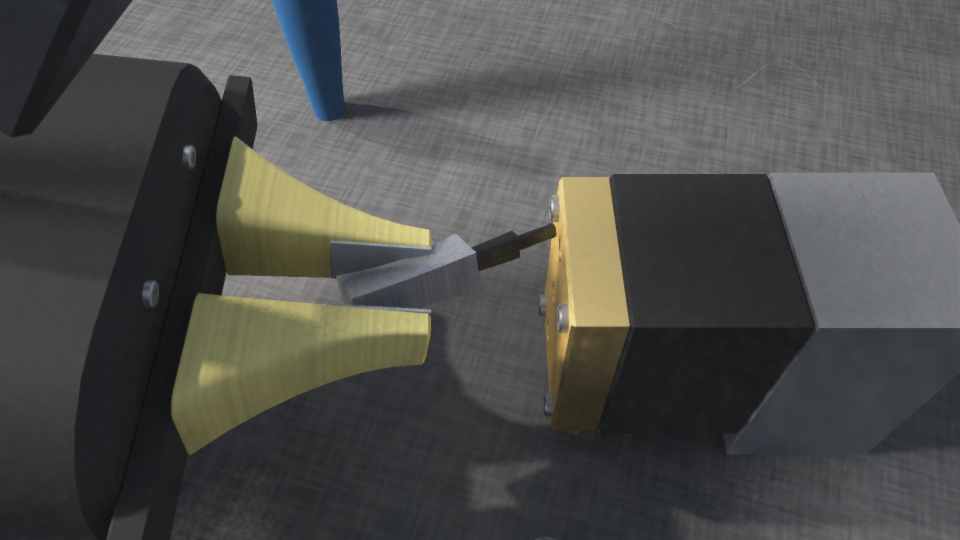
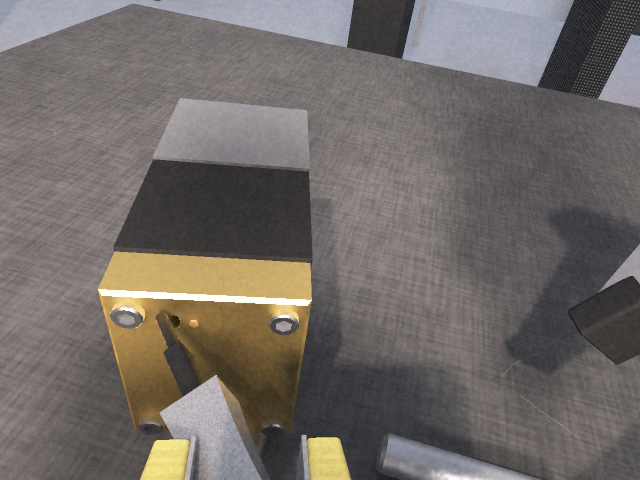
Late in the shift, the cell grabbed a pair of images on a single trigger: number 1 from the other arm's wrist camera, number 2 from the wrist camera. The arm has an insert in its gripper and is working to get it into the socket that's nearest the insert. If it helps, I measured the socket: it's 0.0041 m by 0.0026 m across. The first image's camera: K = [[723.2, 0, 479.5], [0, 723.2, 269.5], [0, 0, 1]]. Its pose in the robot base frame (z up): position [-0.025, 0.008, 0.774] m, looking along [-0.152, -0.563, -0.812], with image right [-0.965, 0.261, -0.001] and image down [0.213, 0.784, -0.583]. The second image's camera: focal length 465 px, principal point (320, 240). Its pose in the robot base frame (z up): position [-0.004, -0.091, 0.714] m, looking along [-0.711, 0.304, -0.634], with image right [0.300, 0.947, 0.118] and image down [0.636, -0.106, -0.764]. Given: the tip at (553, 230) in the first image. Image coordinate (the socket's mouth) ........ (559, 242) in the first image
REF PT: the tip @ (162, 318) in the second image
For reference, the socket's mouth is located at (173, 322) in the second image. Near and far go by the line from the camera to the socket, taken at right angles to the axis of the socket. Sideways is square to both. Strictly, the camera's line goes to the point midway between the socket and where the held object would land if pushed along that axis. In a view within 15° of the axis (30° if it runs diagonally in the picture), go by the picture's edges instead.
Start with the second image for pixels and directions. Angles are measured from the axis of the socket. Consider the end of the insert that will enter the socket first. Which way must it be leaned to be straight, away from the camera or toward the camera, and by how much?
Toward the camera, 12°
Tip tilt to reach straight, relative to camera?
12° toward the camera.
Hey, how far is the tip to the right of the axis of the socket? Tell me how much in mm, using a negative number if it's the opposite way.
-2.3
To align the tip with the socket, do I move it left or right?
Right
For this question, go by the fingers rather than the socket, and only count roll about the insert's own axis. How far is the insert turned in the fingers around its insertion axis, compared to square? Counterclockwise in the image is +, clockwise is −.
23°
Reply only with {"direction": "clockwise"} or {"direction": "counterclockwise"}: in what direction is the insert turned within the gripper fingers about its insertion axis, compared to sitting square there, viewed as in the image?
{"direction": "counterclockwise"}
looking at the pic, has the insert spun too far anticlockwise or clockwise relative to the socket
anticlockwise
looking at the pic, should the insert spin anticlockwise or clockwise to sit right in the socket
clockwise
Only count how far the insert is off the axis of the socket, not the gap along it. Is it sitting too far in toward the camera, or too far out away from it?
Too far in toward the camera
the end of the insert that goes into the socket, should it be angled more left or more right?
right
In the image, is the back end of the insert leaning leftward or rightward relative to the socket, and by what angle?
Rightward, 26°
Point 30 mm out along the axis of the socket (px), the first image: (437, 242)
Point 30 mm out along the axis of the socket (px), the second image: (137, 464)
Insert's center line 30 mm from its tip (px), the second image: (215, 437)
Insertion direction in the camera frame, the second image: [-0.04, -0.64, 0.77]
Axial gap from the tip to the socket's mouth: 1.6 mm
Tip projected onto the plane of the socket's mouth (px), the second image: (164, 312)
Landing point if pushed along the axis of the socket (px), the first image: (560, 230)
